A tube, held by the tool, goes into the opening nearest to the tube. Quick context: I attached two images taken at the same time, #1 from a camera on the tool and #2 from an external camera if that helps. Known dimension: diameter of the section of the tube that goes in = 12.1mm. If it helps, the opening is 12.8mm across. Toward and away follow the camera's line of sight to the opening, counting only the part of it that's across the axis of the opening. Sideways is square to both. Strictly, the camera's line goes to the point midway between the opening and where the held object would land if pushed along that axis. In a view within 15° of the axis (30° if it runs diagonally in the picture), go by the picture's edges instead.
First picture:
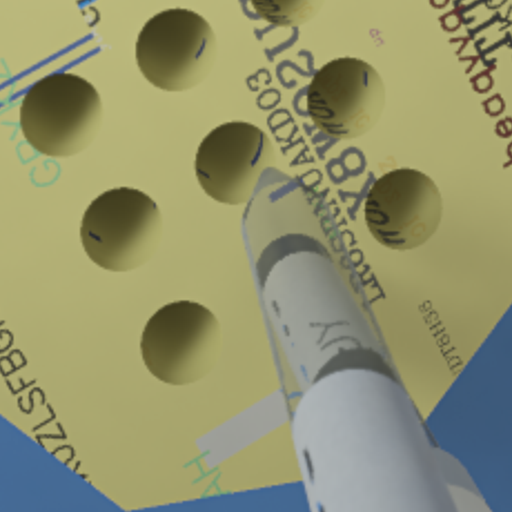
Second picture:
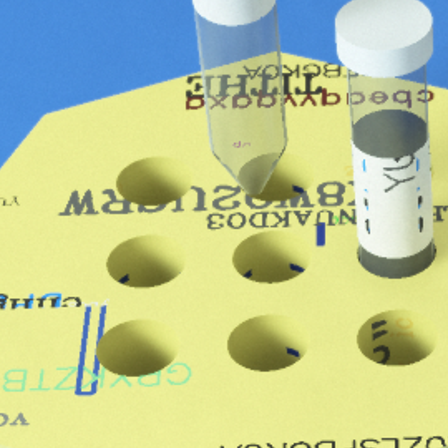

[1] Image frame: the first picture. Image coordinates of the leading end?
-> [270, 177]
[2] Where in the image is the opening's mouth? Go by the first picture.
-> [235, 162]
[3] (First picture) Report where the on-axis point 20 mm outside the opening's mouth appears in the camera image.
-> [273, 238]
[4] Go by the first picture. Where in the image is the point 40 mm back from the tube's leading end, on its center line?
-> [351, 417]
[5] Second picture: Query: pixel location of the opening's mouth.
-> [272, 256]
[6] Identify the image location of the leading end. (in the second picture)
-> [253, 188]
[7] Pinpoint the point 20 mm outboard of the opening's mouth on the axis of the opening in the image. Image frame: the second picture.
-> [262, 161]
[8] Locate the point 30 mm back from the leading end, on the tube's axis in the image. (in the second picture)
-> [240, 52]
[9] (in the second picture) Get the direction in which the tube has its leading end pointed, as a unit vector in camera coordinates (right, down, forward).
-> [-0.06, 0.65, 0.75]
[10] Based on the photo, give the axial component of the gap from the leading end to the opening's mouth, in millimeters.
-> 11.6 mm
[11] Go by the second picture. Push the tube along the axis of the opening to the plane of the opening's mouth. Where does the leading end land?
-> [259, 242]
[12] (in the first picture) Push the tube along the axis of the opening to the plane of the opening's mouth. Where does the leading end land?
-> [249, 138]
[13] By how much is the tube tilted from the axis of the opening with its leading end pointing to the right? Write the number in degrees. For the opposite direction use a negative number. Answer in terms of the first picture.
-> 6.8
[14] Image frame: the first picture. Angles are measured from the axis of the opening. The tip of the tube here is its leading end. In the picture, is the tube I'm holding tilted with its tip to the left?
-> No
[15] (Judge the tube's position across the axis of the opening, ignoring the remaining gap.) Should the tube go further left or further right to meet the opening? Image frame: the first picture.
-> left
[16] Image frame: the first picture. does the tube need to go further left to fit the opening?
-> yes
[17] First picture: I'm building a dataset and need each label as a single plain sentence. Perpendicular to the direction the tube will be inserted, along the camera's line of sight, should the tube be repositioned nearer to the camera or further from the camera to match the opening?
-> It should be repositioned further from the camera.
